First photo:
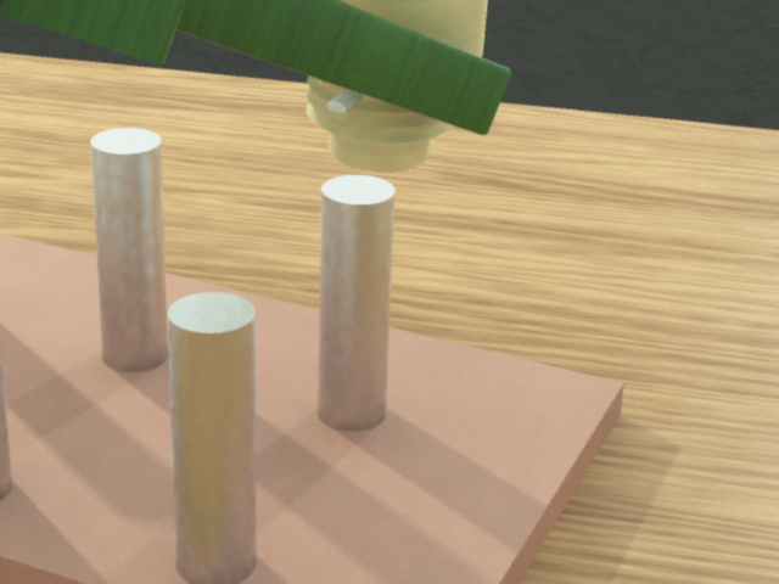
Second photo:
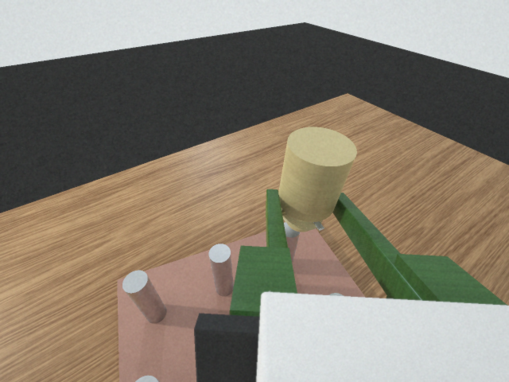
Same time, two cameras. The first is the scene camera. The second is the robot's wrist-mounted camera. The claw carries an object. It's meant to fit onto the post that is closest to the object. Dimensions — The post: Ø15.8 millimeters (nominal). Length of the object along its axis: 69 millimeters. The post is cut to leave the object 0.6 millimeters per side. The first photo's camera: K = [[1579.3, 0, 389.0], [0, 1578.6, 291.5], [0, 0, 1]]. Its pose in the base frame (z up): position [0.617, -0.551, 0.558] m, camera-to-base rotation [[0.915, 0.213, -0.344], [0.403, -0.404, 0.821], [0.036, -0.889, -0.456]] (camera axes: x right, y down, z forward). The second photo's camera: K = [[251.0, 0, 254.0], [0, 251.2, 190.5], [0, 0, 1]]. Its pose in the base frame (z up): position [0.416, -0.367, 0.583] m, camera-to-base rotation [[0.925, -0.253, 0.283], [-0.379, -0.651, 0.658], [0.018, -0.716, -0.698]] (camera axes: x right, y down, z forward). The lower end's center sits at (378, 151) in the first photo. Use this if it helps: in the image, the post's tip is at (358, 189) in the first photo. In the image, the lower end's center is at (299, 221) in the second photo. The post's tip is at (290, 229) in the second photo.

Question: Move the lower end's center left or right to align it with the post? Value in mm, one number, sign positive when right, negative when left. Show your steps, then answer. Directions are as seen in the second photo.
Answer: Lower end at (299, 221), post at (290, 229)
Gap along the axis ≈ 10.7 mm
Pushed straight on, it lands at (297, 229)
Its miss has a component of 7.5 px right
Scale that way ≈ 1.28 px/mm
Offset = 7.5 / 1.28 = 5.9 mm
Final answer: -5.9
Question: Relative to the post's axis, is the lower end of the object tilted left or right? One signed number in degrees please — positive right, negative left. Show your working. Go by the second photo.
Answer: Lower end at (299, 221)
50 mm back along its center line: (314, 170)
If it were straight, that would be at (311, 170)
The difference has a component of 2.9 px right
At about 1.64 px/mm, that's 2.9 / 1.64 = 1.8 mm
Its rear end leans asin(1.8 / 50) = 2° that way, so its lower end points left
Final answer: -2
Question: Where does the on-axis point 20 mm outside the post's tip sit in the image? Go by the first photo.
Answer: (360, 101)
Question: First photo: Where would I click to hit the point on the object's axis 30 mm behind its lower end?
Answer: (387, 13)
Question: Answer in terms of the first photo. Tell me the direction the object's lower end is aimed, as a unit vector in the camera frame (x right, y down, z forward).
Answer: [-0.06, 0.88, 0.48]
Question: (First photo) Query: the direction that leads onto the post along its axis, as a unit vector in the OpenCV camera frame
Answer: [-0.04, 0.89, 0.46]
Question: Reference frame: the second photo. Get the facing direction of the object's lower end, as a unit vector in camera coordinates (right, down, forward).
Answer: [-0.05, 0.71, 0.70]
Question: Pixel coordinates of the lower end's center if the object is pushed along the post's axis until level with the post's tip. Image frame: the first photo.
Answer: (377, 198)
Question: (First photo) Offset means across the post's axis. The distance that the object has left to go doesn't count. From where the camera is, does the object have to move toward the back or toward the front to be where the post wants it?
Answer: back
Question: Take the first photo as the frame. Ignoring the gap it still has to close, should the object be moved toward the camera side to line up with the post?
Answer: No
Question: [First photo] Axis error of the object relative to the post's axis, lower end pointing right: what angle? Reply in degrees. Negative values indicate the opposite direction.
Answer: -1
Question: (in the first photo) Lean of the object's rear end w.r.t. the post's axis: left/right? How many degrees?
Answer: Right, 1°
